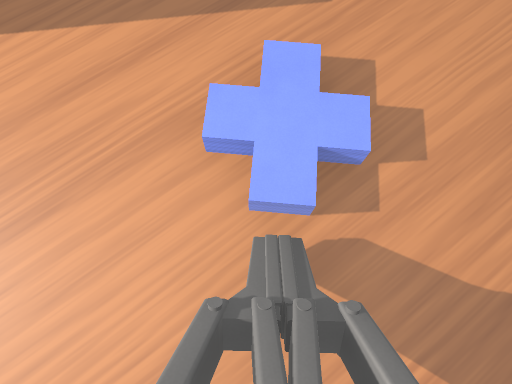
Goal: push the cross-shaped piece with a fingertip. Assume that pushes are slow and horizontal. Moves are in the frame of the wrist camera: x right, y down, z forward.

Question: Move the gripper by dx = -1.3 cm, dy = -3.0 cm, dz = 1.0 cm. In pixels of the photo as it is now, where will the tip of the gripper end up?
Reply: (246, 180)

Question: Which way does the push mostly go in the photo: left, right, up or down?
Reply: up

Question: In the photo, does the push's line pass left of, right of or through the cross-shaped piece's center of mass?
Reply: Left of it

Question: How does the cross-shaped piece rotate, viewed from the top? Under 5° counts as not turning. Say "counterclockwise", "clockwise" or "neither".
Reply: clockwise

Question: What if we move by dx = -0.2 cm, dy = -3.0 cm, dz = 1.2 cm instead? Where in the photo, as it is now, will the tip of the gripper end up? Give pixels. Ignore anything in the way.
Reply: (271, 180)
